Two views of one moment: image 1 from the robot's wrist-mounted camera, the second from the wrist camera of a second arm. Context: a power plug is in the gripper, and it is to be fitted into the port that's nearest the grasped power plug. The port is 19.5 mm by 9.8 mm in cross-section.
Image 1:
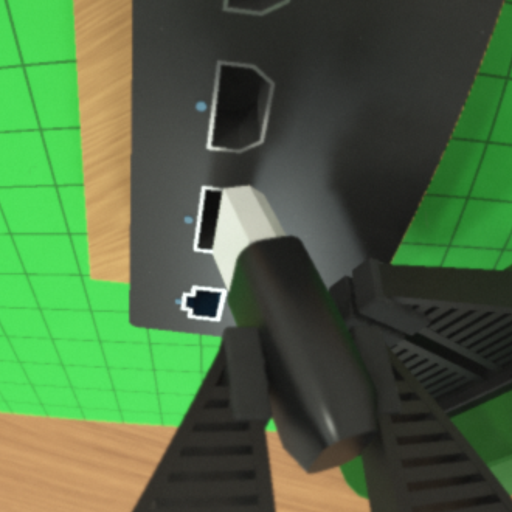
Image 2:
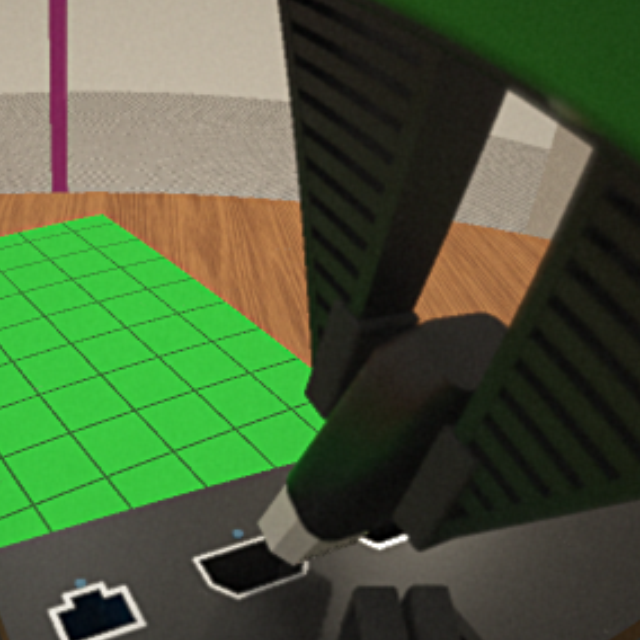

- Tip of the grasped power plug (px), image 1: (237, 218)
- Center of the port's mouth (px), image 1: (221, 222)
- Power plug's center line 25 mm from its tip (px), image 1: (281, 312)
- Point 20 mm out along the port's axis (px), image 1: (219, 289)
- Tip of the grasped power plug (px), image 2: (313, 532)
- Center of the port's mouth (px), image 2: (257, 564)
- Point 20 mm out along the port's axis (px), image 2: (275, 484)
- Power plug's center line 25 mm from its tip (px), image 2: (374, 465)
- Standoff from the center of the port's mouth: 7.6 mm
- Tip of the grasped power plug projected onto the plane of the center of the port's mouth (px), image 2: (305, 559)
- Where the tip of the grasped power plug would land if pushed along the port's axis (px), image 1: (237, 195)
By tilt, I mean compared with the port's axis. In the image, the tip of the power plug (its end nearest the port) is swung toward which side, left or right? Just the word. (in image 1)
left
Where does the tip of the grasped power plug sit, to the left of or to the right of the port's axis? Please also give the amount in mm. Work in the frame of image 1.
3.6 mm right
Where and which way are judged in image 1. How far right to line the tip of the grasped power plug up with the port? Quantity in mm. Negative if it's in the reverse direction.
-3.6
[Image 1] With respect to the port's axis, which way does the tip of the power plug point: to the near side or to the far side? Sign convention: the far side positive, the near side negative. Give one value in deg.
-3
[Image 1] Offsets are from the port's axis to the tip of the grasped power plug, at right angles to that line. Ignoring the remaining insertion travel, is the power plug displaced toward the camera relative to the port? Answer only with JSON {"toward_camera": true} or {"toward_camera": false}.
{"toward_camera": true}
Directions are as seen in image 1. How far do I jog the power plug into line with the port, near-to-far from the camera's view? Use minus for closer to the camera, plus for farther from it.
+8.5 mm
